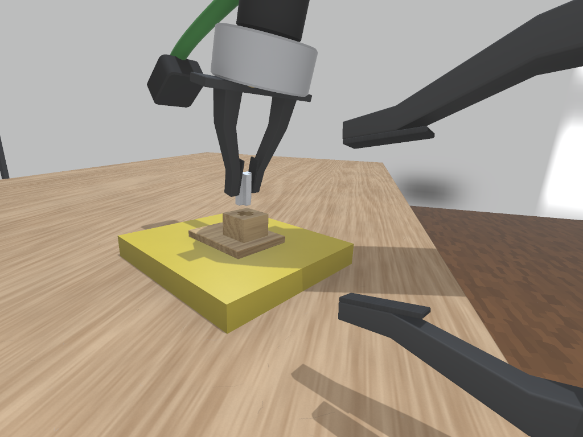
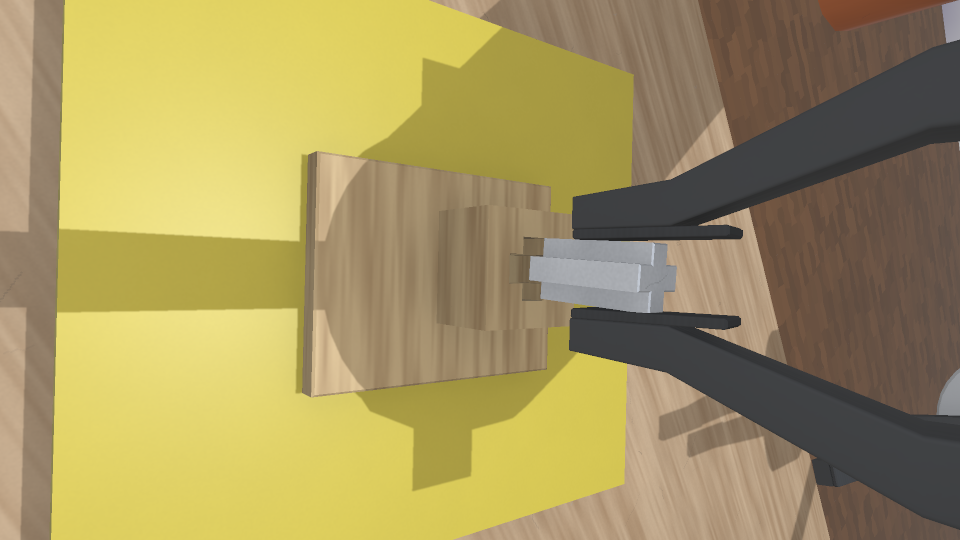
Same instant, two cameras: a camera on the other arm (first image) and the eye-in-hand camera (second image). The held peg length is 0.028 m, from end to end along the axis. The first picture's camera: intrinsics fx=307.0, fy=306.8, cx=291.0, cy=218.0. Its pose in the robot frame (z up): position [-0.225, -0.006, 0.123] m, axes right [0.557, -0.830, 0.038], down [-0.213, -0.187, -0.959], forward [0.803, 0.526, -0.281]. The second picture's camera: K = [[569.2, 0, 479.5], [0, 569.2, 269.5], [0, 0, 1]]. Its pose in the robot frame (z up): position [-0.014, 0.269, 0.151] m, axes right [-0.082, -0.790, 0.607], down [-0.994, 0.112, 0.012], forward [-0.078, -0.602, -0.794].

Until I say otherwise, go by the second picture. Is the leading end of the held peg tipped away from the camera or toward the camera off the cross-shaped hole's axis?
toward

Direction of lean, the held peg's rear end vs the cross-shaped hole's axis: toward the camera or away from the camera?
away

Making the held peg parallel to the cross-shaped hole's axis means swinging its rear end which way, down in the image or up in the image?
up

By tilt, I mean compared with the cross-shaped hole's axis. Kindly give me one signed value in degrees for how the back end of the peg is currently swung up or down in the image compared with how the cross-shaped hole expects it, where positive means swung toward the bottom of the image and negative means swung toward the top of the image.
+3°

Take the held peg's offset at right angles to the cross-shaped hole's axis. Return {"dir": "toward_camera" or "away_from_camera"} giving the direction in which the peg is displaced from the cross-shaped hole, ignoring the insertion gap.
{"dir": "toward_camera"}

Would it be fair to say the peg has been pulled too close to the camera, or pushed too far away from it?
pulled

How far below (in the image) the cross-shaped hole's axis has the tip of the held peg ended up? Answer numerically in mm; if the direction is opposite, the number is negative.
-0.2

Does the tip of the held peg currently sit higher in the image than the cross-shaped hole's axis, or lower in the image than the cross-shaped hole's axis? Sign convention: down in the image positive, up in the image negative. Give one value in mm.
-0.2

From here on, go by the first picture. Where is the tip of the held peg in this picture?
(243, 203)

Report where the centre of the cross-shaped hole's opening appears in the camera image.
(245, 213)

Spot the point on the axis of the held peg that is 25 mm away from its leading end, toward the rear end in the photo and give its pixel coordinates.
(243, 176)

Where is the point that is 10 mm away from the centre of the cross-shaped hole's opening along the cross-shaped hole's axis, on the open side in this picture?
(245, 202)

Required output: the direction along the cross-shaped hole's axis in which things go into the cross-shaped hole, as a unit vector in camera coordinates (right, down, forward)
[-0.04, 0.96, 0.28]

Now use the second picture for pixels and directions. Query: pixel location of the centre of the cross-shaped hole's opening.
(533, 269)

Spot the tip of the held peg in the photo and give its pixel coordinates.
(549, 268)

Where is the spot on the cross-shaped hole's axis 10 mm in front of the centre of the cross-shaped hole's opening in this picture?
(563, 269)

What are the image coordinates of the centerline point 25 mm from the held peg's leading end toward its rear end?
(645, 277)

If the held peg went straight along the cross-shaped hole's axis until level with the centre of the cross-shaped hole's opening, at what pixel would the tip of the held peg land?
(523, 268)

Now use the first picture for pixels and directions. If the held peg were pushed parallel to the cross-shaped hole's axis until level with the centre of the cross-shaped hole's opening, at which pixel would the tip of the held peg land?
(243, 212)
